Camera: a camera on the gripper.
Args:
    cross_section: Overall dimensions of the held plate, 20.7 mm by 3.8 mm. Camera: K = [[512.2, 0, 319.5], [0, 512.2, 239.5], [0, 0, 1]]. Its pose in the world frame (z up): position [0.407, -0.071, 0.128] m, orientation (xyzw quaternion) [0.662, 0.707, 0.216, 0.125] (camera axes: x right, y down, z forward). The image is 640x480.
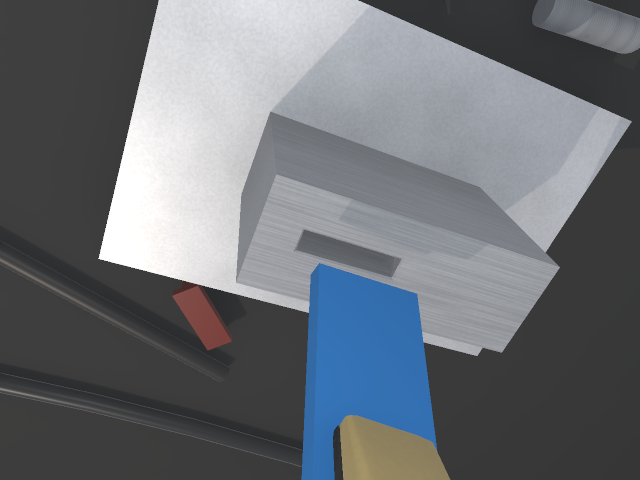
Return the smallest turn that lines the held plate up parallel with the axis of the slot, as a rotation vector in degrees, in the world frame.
[-6, -21, 0]
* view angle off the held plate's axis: 53°
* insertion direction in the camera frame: [-0.11, -0.47, 0.87]
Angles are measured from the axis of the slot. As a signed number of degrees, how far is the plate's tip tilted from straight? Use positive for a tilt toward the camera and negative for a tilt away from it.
+17°
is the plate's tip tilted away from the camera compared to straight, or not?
no
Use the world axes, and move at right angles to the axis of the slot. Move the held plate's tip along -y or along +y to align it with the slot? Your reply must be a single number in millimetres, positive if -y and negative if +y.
1.3
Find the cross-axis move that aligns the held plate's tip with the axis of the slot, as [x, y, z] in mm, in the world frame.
[-0.4, -1.3, 0.0]
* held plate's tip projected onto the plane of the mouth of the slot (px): [355, 257]
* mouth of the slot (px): [349, 255]
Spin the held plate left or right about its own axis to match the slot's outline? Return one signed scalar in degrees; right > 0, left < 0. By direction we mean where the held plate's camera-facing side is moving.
-3
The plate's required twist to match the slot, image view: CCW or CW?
CCW
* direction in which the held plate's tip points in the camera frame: [0.02, -0.75, 0.67]
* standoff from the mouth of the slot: 9.9 mm
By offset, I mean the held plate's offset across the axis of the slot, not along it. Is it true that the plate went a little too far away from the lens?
Yes
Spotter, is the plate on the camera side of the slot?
No
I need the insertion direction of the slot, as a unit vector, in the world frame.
[0.00, 0.00, -1.00]
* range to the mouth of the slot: 10.5 cm
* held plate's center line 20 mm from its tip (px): [369, 382]
